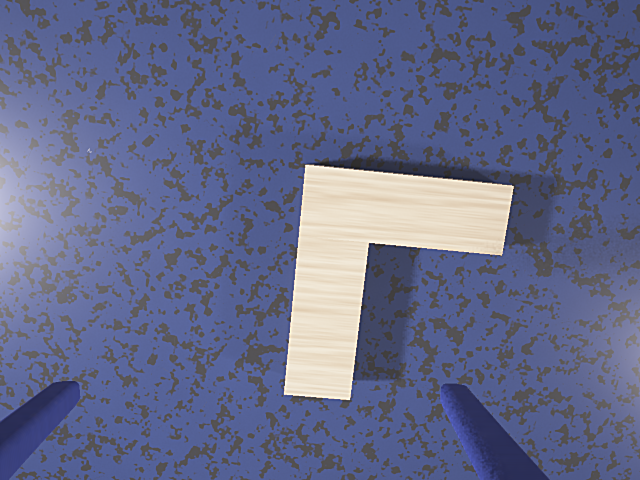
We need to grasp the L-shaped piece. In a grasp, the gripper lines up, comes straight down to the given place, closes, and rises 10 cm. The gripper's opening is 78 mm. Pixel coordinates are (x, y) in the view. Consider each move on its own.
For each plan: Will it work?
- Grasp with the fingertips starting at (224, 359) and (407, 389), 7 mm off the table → Yes
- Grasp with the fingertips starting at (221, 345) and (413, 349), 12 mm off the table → Yes
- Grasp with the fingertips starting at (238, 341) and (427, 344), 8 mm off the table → Yes
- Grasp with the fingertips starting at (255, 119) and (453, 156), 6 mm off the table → No
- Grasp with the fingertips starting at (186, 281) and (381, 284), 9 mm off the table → Yes
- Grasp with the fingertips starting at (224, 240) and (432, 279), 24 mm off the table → No
